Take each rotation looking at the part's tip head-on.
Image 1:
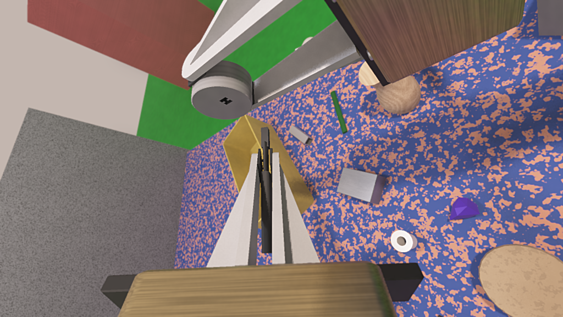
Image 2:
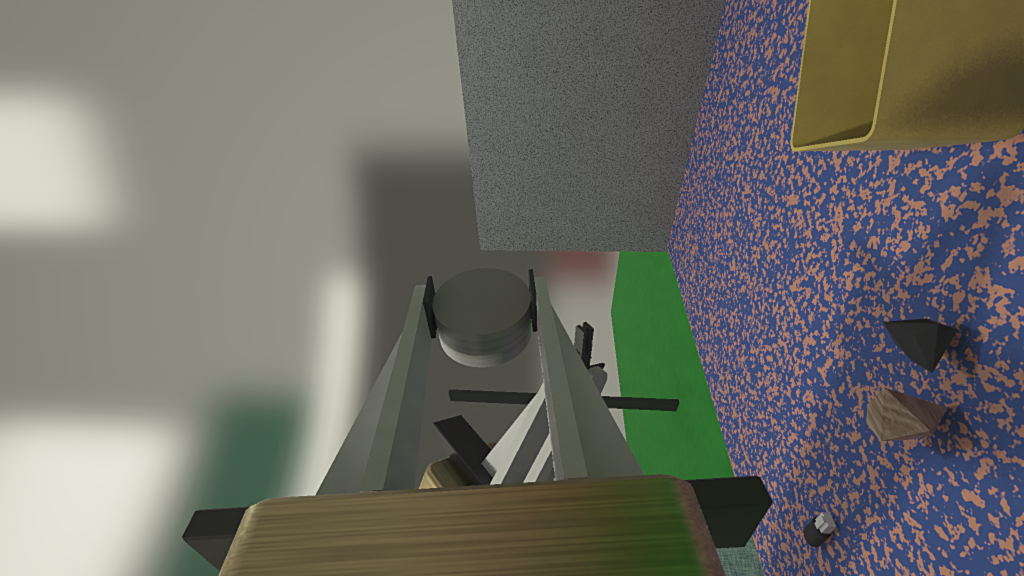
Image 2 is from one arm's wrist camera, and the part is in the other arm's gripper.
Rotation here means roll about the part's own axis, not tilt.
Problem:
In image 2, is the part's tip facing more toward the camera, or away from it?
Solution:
Toward

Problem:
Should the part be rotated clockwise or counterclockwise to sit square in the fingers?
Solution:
Counterclockwise

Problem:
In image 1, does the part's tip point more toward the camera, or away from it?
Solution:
Away
